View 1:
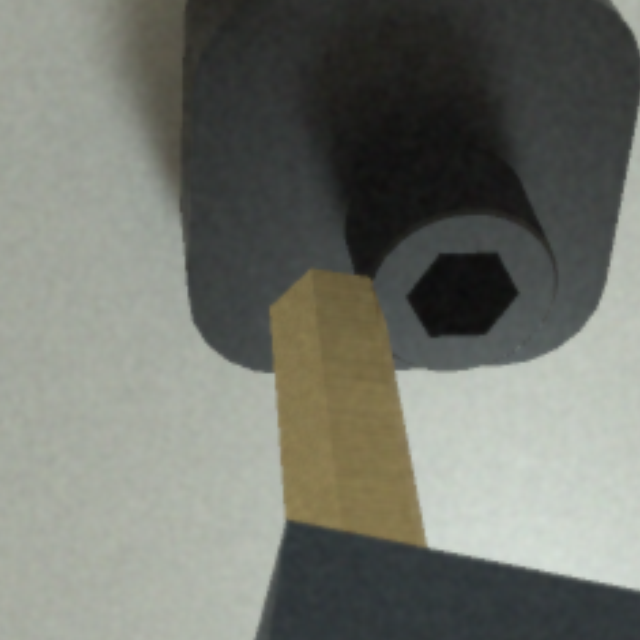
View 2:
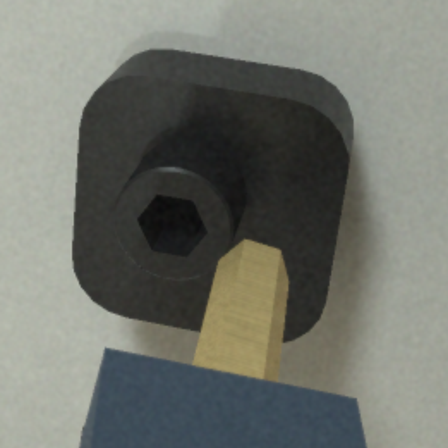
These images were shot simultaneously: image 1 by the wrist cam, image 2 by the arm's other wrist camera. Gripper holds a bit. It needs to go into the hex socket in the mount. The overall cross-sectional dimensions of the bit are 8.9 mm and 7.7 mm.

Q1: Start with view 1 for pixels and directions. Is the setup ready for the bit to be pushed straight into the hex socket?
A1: Not yet. Swing the bit's tail end 3 degrees to the right, pivoting on its leading end. Roll it 10 degrees anticlockwise, as seen from its tail end. Move the bit 10.3 mm to the right and 5.1 mm away from the viewer. Then push it straight in.

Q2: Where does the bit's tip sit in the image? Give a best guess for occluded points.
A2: (328, 311)

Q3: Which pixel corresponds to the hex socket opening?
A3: (463, 295)

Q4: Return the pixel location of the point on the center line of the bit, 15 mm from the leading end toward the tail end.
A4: (344, 440)

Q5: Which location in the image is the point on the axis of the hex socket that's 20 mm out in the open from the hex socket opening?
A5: (522, 463)

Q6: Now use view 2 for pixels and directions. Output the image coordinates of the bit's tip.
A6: (254, 269)

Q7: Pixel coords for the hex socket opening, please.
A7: (172, 226)

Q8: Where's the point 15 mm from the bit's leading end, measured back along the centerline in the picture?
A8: (241, 338)

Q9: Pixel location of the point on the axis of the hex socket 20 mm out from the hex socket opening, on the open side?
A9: (130, 305)

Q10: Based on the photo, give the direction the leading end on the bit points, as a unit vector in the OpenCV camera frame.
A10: [0.13, -0.36, 0.92]

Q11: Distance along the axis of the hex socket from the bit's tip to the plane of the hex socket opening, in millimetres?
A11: 4.0 mm

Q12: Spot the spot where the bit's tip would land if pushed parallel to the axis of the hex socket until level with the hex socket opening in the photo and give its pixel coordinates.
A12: (258, 254)

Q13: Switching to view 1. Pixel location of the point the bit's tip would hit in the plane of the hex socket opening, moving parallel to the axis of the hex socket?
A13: (321, 281)
